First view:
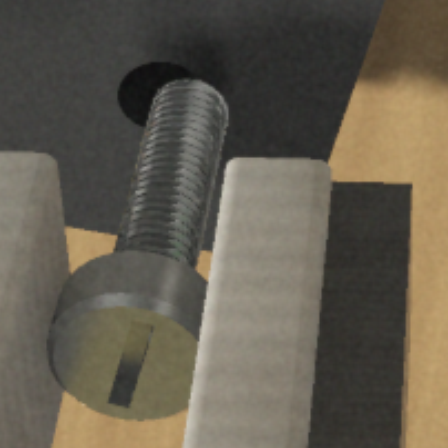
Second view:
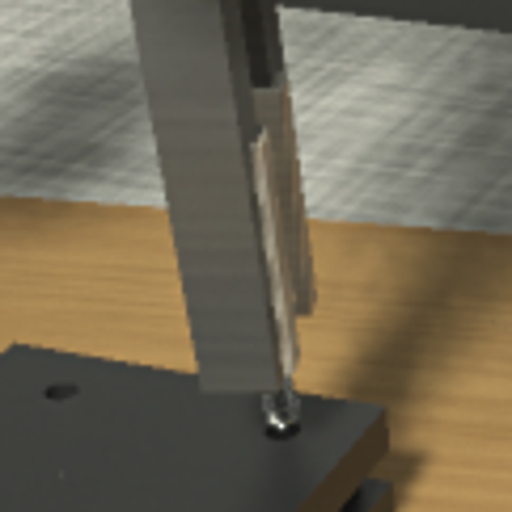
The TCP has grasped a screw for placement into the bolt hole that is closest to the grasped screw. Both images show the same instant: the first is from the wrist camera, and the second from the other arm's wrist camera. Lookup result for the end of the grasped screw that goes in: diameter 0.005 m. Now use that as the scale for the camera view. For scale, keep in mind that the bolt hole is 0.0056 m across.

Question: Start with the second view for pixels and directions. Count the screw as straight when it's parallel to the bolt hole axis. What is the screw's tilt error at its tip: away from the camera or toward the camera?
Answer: The tip is off by 7° away from the camera.
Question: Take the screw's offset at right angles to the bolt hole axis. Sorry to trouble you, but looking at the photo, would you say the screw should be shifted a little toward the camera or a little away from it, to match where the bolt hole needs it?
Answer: toward
